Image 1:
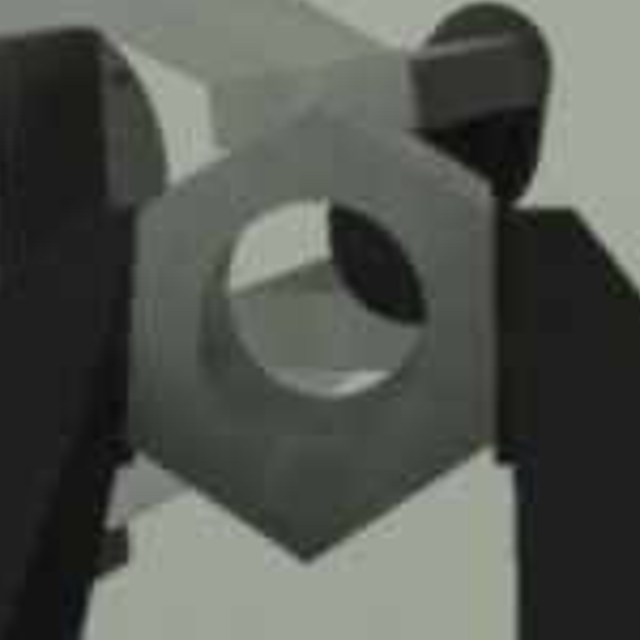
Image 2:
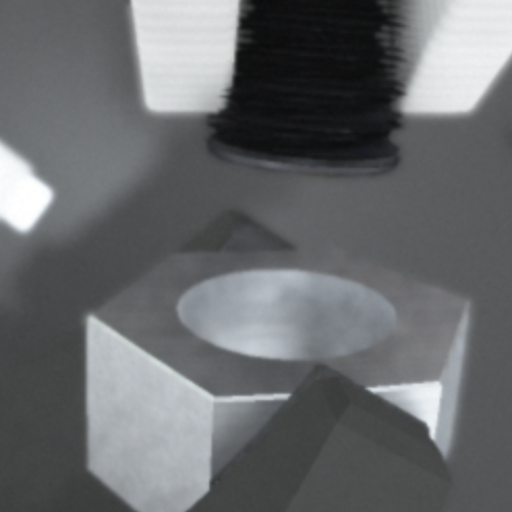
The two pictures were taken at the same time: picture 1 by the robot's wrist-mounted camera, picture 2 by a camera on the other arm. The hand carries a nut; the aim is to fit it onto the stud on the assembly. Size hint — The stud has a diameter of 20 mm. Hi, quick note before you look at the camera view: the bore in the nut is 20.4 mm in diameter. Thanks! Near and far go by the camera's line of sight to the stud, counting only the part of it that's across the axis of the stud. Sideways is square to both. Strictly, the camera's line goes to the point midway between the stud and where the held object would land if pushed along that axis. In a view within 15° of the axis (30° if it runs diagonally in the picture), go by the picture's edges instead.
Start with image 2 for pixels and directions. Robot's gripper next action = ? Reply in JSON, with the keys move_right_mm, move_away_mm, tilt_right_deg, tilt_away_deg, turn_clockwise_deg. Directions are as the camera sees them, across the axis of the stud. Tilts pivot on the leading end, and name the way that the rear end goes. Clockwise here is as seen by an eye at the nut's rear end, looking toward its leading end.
{"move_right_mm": -0.2, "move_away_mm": 7.0, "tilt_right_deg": -2, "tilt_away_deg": -5, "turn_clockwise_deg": 0}
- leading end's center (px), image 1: (330, 282)
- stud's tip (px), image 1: (413, 232)
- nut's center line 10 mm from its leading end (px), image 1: (320, 306)
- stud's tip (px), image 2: (301, 158)
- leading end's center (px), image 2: (287, 310)
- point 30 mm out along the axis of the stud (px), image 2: (271, 436)
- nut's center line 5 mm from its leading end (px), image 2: (284, 357)
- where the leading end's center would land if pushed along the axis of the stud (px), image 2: (301, 171)
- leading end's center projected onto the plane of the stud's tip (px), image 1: (352, 246)
